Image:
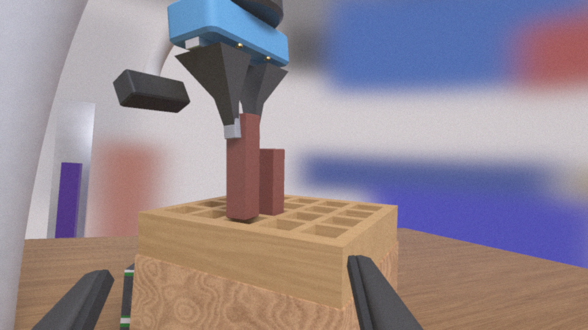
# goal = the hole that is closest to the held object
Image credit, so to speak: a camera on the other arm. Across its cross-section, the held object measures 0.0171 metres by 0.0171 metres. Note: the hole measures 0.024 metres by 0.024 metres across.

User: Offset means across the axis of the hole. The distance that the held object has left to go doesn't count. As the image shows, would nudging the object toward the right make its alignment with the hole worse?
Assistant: No

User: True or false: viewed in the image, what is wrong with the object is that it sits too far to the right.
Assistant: False
